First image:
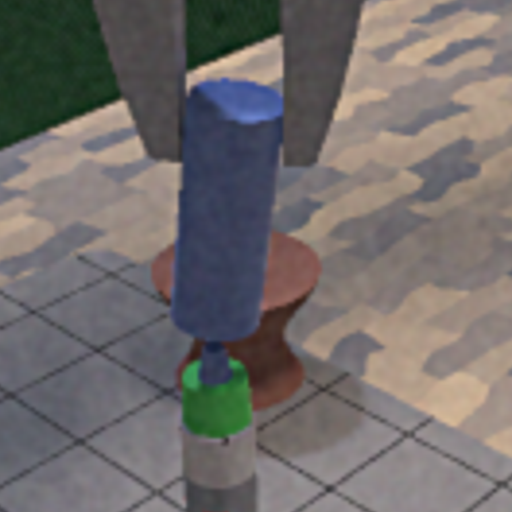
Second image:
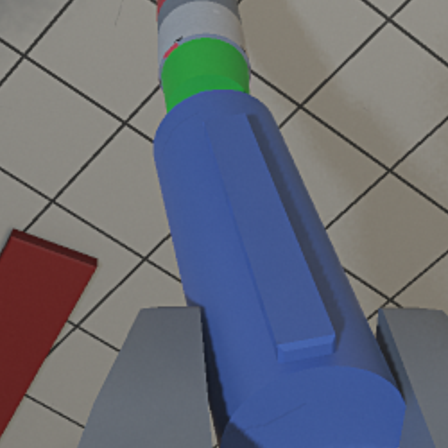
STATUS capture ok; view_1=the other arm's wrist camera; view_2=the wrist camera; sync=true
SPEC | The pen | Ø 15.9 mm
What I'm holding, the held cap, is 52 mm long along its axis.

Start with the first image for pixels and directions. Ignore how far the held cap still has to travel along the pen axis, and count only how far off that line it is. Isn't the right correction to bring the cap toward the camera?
Yes
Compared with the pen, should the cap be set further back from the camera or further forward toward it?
Further forward
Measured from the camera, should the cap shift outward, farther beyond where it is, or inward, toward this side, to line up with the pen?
Inward
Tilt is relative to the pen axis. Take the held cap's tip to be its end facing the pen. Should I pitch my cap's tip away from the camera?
No.
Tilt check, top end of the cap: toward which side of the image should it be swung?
Left
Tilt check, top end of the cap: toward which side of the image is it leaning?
Right
